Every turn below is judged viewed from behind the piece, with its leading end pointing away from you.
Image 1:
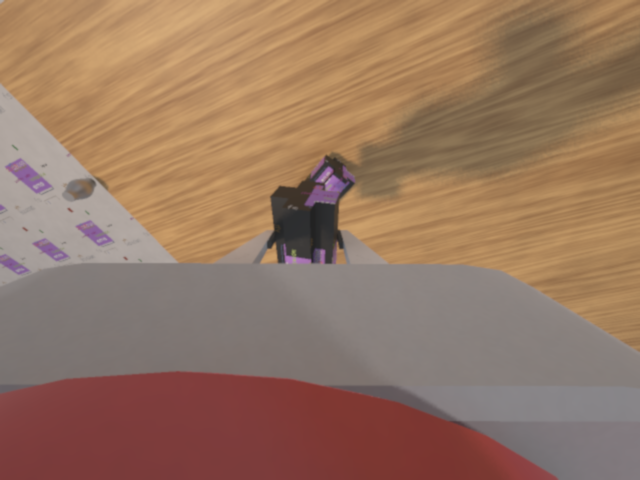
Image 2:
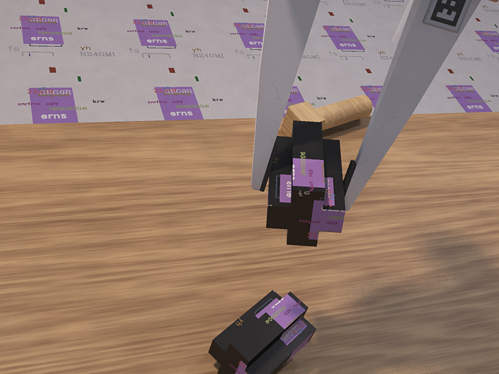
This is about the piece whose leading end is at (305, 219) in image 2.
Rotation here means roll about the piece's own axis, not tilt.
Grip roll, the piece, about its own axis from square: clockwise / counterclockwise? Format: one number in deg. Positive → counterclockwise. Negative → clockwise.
-13

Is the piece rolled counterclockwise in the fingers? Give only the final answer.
no

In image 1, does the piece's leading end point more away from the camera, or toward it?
away
